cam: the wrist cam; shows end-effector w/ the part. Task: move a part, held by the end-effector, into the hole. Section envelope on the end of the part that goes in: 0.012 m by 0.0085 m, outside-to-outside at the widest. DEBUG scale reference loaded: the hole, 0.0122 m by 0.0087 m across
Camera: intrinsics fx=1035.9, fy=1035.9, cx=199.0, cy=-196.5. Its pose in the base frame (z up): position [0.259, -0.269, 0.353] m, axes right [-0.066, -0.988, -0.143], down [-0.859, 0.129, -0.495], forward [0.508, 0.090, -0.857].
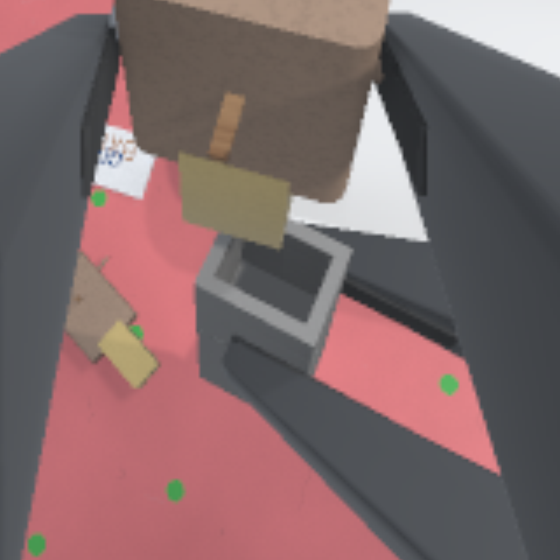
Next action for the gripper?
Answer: Roll the part 10 deg clockwise, as seen from its tail end. Move the part 0.47 cm to the right and 0.49 cm nearer to the camera. Then guide it straight in.
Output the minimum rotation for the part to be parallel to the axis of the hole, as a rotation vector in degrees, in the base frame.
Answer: [0, 0, 0]
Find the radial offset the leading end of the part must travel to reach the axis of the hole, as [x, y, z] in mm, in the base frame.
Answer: [-5.6, -3.8, 0.5]
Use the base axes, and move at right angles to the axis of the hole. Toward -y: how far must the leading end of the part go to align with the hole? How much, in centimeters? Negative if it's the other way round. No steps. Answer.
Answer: 0.38
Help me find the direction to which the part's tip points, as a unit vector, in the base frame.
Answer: [-0.19, 0.14, -0.97]
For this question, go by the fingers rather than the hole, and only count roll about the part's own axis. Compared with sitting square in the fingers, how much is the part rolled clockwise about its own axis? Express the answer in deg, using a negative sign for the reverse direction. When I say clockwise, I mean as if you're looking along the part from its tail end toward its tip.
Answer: 16
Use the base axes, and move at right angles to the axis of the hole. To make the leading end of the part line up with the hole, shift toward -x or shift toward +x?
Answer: -x
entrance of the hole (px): (274, 266)
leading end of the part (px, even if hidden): (240, 204)
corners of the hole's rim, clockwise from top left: (244, 211), (333, 255), (306, 324), (213, 276)
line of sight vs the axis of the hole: 18 deg
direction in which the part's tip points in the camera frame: [0.01, 0.66, 0.75]
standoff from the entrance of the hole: 0.56 cm
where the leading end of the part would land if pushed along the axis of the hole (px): (239, 221)
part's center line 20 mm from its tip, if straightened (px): (243, 135)
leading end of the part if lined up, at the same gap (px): (275, 250)
